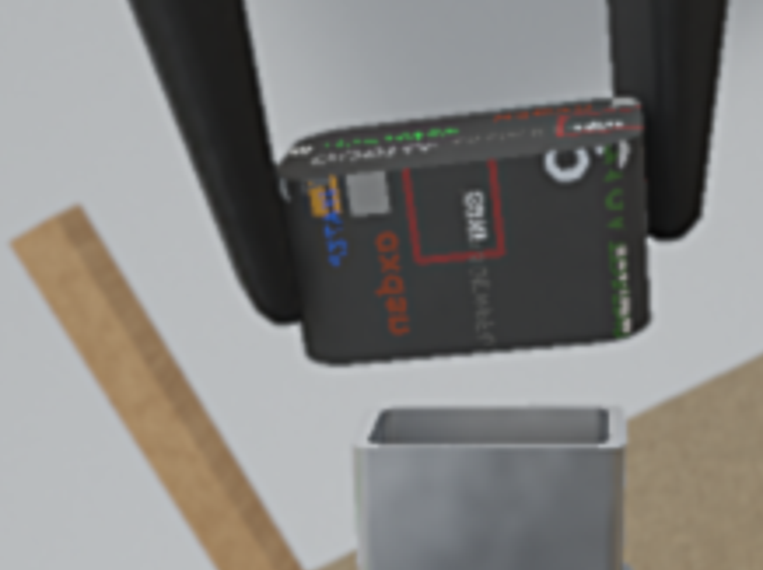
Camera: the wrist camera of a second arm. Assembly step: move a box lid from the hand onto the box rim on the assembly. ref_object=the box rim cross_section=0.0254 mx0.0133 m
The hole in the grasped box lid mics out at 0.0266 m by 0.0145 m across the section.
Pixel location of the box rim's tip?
[490, 425]
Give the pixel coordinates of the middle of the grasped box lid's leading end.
[480, 320]
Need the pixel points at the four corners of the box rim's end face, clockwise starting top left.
[367, 405], [624, 404], [627, 448], [347, 448]
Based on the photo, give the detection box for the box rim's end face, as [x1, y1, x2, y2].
[347, 404, 627, 448]
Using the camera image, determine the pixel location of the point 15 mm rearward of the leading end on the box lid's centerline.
[460, 149]
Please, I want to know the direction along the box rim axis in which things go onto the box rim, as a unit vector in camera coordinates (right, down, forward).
[0.03, 0.89, 0.45]
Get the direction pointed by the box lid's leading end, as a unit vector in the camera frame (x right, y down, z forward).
[0.13, 0.84, 0.52]
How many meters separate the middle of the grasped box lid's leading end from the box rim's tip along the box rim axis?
0.011 m
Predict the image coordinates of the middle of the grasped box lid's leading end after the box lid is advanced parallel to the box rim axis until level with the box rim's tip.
[482, 433]
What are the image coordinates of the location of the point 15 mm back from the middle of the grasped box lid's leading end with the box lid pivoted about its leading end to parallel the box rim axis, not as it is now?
[477, 145]
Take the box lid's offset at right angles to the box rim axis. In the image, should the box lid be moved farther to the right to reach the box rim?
Yes
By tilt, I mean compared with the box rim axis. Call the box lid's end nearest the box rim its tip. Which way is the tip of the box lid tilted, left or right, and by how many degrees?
Right, 6 degrees
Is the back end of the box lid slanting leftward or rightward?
It slants leftward.
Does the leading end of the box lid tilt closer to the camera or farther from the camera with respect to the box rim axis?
Farther
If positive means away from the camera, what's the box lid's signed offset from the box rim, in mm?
-2 mm
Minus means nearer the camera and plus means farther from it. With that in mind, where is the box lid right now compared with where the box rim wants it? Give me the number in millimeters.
-2 mm
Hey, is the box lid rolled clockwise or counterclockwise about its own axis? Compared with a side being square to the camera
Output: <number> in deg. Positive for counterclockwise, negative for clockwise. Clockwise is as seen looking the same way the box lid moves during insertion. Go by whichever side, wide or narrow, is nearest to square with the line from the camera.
-7
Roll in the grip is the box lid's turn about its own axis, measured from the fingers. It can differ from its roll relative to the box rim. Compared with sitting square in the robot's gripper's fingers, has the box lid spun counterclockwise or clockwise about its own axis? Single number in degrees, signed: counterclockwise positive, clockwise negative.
-22
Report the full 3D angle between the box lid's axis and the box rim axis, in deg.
8°
